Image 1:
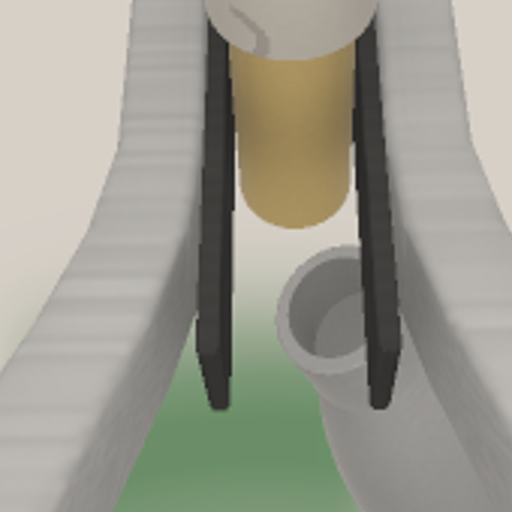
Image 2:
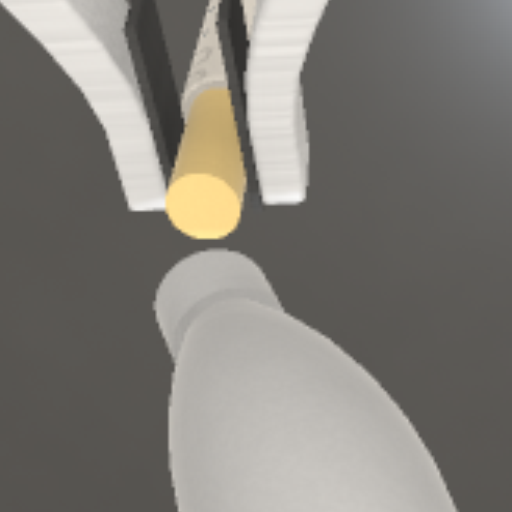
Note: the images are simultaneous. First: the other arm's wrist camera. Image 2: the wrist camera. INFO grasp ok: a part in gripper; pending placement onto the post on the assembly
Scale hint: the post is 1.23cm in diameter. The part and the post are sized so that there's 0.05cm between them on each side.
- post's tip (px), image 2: (203, 207)
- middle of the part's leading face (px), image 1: (336, 306)
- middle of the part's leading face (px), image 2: (212, 301)
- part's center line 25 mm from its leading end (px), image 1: (398, 389)
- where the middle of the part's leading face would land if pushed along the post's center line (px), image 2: (231, 201)
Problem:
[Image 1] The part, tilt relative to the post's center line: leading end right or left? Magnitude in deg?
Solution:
21° left
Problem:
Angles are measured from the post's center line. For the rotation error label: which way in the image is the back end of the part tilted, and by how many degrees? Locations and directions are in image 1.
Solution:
Right, 21°
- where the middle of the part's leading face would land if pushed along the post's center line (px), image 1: (339, 184)
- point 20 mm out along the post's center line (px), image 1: (296, 269)
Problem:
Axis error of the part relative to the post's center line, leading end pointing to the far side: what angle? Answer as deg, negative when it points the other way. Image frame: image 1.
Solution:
1
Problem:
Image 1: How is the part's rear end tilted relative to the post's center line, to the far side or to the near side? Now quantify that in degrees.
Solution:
1° to the near side
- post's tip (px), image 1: (294, 178)
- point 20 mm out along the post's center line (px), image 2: (187, 277)
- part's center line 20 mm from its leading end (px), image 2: (249, 376)
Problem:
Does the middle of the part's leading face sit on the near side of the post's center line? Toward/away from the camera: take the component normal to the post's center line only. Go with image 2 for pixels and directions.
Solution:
yes
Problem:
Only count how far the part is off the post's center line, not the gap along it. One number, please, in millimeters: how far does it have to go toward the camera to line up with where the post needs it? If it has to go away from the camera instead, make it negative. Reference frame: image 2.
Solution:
-3 mm
